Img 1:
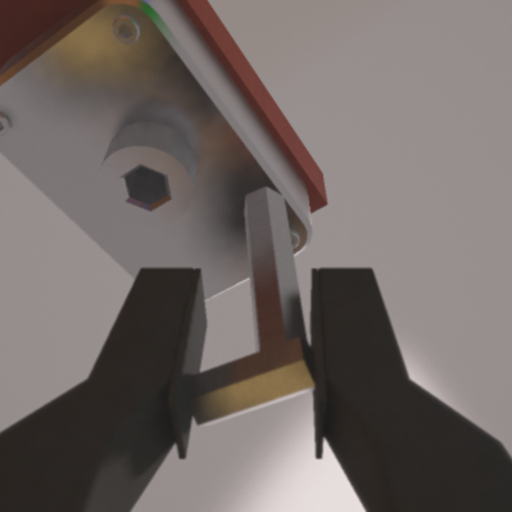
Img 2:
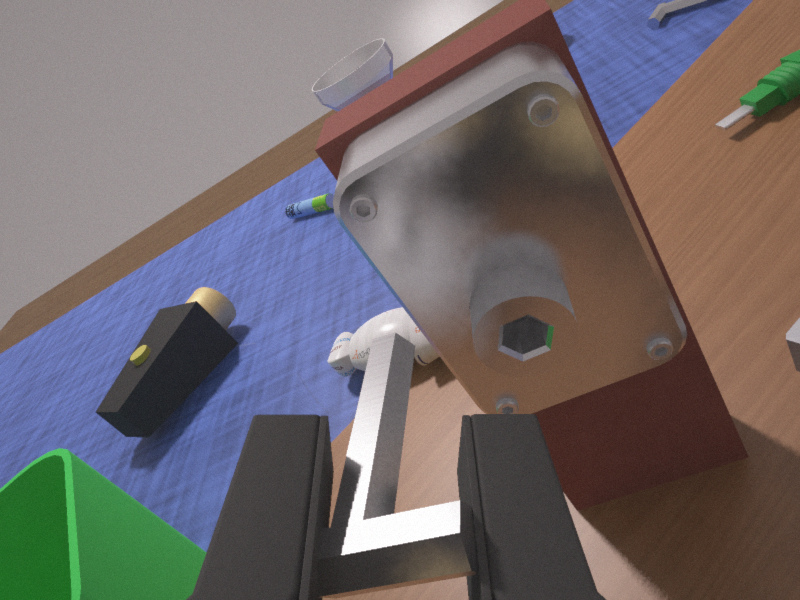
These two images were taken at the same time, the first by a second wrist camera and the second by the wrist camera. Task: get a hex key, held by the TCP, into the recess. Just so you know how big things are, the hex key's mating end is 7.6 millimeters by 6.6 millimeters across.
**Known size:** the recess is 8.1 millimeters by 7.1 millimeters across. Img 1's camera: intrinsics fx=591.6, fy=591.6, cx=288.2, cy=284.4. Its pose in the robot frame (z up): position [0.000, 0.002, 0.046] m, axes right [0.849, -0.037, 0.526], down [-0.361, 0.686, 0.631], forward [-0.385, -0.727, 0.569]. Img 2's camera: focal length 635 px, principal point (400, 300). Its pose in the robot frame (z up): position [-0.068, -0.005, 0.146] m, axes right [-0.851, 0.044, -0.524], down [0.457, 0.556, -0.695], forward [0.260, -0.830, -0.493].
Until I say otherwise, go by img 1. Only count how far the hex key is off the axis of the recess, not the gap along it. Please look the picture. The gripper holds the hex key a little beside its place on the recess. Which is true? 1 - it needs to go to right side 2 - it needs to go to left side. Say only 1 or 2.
2
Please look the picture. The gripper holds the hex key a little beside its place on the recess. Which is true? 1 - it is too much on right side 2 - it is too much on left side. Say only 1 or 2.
1
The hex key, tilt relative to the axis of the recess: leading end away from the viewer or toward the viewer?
toward
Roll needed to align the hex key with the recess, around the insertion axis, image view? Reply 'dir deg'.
ccw 8
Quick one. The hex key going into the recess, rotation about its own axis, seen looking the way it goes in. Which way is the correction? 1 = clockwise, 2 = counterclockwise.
2
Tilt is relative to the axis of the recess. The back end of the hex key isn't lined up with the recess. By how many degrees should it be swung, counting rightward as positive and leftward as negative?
-4°
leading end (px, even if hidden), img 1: (263, 203)
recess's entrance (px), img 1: (145, 188)
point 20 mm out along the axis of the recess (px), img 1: (126, 257)
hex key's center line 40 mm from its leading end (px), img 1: (286, 392)
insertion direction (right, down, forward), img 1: [-0.04, -0.65, 0.76]
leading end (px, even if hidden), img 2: (392, 350)
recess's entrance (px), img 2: (525, 338)
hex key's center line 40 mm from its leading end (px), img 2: (351, 587)
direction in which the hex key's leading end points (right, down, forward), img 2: [0.10, -0.53, 0.84]
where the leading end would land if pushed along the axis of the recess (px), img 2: (394, 332)
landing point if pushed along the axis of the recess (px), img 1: (263, 189)
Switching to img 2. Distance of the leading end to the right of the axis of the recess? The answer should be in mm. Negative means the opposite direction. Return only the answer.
-21
